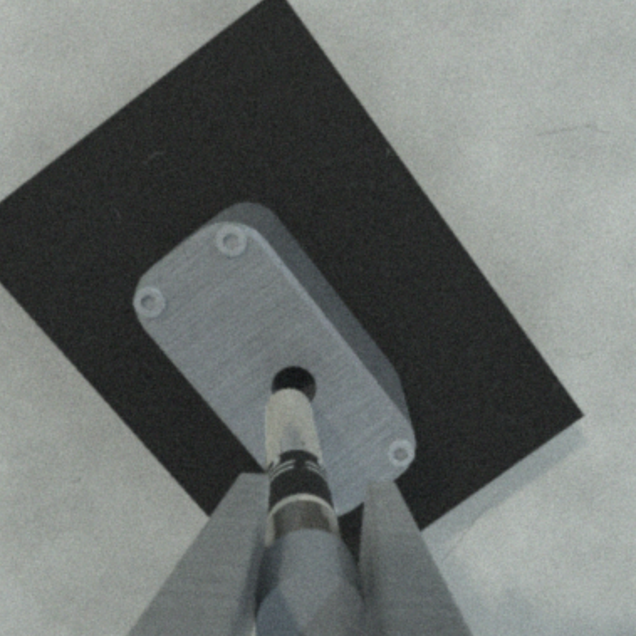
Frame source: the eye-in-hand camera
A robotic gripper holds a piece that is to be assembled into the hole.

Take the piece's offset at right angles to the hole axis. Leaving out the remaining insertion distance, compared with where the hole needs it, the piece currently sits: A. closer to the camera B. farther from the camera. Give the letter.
B
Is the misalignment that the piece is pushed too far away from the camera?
Yes
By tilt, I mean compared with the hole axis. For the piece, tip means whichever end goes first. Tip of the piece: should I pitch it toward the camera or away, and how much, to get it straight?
Toward, 7°
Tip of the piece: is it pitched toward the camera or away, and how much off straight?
Away, 7°
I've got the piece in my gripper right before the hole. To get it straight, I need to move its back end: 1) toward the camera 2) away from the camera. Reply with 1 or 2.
2
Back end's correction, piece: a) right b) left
b
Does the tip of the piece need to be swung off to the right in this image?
Yes.
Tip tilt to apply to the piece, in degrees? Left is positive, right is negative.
-3°
